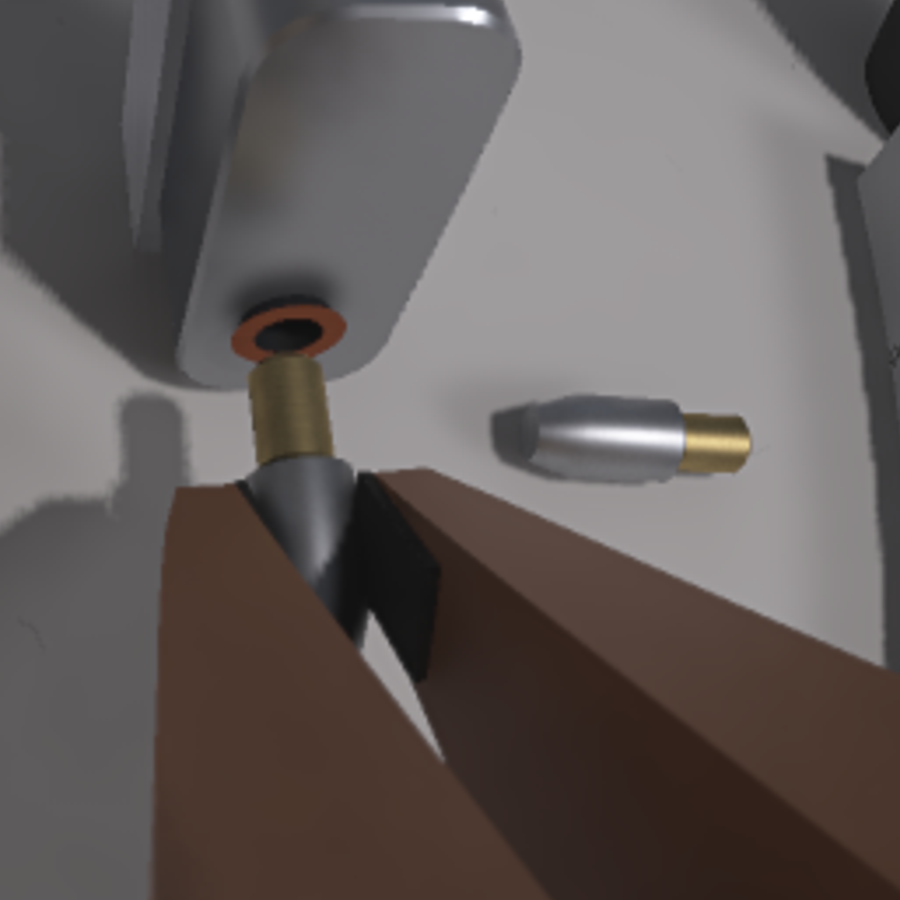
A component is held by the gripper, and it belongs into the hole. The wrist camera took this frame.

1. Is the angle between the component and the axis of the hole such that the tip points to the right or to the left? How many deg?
1 degree right
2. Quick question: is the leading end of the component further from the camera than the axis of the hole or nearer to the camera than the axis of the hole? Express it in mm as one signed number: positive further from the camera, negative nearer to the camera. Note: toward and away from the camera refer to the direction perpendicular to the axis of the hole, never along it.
-11.1
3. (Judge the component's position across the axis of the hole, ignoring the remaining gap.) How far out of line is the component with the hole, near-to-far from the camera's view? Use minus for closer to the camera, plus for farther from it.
-11.1 mm
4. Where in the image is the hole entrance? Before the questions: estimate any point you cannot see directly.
[288, 335]
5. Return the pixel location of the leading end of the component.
[283, 363]
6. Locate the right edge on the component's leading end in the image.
[309, 359]
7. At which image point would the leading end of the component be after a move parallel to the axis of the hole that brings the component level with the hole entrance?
[272, 294]
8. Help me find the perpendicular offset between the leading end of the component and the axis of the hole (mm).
11.1
